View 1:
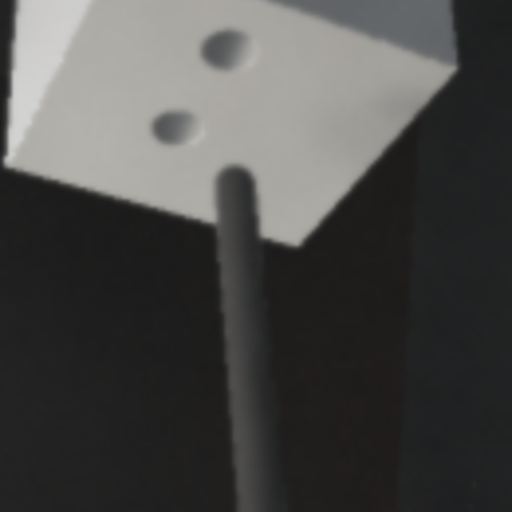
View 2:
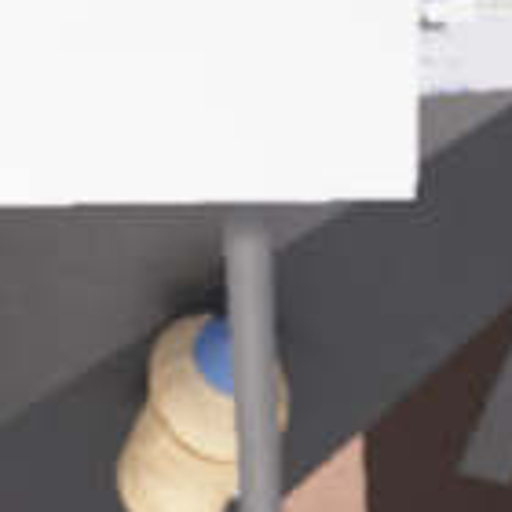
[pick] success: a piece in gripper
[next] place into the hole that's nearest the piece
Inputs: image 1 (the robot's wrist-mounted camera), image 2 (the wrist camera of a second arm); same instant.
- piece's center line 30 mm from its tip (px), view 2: (260, 501)

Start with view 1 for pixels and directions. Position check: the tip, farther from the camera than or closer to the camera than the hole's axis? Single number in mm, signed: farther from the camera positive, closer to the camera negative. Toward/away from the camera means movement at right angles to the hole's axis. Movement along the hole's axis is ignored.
4

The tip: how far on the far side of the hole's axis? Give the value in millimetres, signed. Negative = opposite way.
4

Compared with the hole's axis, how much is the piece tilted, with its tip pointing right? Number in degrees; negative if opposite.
-3

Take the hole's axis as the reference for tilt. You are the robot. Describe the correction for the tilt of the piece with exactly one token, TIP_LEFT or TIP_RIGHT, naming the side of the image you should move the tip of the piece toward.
TIP_RIGHT

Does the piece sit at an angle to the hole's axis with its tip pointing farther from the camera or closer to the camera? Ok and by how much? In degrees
farther, 2°
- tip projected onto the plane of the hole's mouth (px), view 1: (231, 79)
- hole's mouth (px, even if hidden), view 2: (288, 102)
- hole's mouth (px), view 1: (229, 51)
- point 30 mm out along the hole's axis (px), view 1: (234, 304)

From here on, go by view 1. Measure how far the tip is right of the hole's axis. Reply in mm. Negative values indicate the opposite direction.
0

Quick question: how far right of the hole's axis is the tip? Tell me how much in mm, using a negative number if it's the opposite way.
0
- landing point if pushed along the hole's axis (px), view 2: (246, 92)
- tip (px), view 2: (246, 214)
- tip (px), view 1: (233, 170)

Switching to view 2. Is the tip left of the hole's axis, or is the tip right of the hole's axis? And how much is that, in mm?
left, 4 mm
